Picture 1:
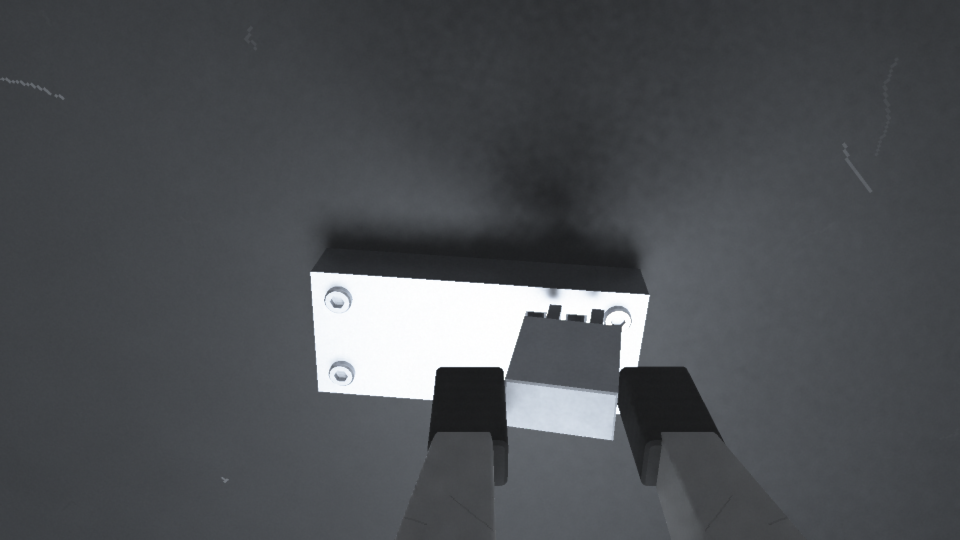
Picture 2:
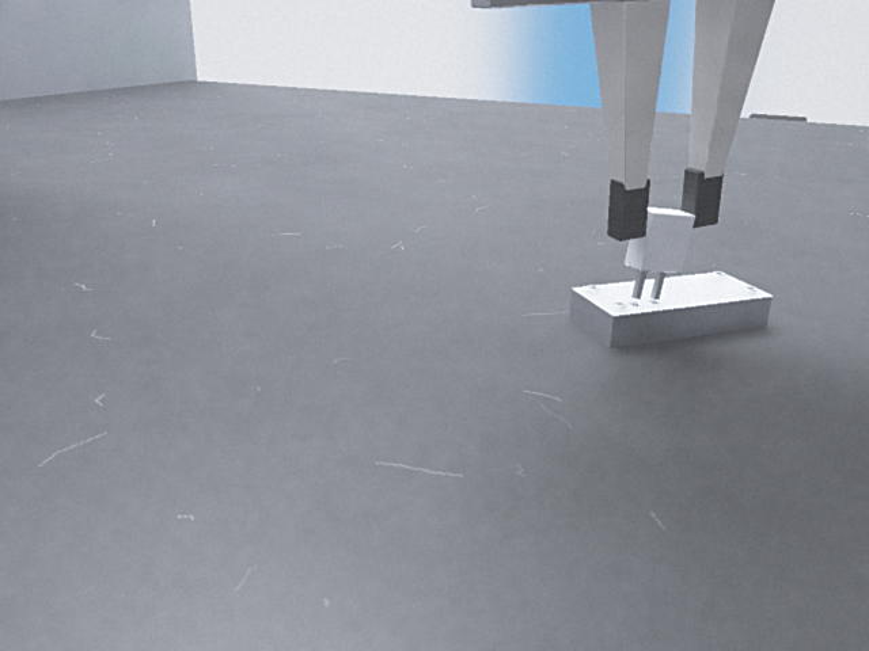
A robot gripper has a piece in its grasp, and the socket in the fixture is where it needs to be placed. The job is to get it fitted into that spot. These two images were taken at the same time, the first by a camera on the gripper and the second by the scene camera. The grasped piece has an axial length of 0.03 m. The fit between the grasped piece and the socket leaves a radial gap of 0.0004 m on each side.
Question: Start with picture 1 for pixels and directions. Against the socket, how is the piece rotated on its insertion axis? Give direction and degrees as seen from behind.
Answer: Anticlockwise 2.6°
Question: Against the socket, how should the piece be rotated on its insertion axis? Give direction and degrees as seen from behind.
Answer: Clockwise 2.6°
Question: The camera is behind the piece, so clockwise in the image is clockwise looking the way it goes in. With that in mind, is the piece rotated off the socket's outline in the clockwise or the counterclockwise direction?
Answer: It's rotated off in the counterclockwise direction.
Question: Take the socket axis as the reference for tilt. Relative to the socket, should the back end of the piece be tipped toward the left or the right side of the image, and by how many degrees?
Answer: Toward the right side, 8.8 degrees
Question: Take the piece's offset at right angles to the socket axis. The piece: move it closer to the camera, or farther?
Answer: Farther
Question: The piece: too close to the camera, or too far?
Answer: Too close
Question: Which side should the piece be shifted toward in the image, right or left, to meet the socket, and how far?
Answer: Left, 4 mm
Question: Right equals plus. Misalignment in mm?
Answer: 4 mm
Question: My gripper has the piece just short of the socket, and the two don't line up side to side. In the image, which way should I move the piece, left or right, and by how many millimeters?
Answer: Left, 4 mm
